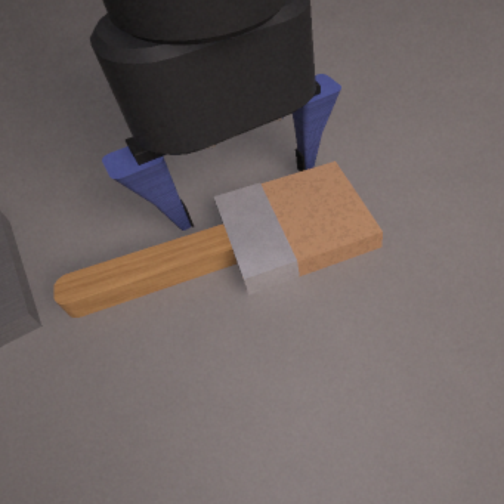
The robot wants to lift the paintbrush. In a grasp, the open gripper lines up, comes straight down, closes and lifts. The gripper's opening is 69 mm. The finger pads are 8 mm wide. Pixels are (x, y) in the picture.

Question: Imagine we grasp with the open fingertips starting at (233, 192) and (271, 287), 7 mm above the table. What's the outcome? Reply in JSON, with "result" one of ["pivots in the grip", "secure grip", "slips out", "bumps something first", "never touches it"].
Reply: {"result": "secure grip"}
